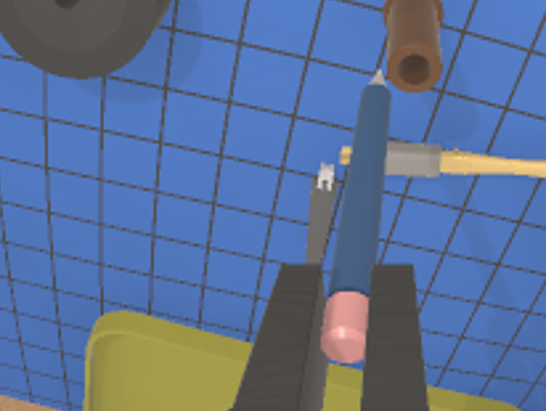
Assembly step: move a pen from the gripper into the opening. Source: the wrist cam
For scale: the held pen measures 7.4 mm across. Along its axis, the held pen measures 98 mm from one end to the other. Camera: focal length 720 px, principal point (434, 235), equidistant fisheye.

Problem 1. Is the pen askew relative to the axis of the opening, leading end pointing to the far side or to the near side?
far side
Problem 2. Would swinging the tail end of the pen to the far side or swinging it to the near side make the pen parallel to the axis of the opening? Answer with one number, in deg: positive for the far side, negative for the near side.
4
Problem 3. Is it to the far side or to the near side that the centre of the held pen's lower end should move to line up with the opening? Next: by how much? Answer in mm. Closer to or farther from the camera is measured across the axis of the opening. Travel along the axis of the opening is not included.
far side, 0.5 mm
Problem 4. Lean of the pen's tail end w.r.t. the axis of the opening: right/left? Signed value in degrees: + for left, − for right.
1
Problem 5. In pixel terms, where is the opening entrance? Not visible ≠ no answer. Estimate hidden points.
(414, 69)
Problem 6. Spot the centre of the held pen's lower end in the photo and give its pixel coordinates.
(379, 70)
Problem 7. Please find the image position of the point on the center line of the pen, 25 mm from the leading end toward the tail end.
(373, 115)
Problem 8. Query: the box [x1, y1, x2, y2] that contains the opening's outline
[397, 54, 431, 84]
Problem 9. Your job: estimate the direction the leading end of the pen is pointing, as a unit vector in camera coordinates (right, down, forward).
[-0.01, -0.60, 0.80]
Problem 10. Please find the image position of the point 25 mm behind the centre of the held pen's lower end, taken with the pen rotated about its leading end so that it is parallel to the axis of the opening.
(376, 121)
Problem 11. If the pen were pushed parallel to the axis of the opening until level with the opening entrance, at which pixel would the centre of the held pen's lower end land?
(380, 67)
